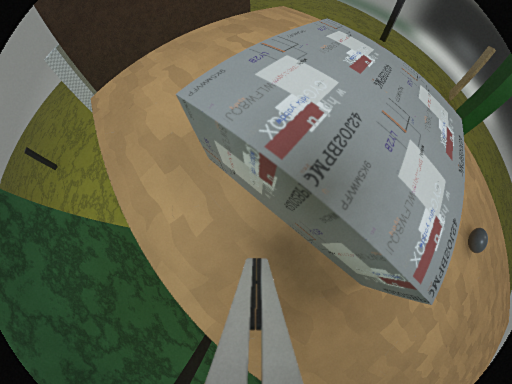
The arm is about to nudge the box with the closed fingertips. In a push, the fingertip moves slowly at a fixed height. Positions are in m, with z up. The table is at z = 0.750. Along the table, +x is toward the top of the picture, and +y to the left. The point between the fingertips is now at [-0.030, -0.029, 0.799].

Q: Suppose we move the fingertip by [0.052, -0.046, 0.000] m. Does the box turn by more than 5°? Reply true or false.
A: false

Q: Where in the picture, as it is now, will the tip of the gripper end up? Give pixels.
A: [333, 166]

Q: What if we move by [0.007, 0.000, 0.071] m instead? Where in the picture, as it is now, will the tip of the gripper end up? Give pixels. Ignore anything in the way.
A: [255, 262]

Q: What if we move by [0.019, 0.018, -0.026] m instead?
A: [230, 228]
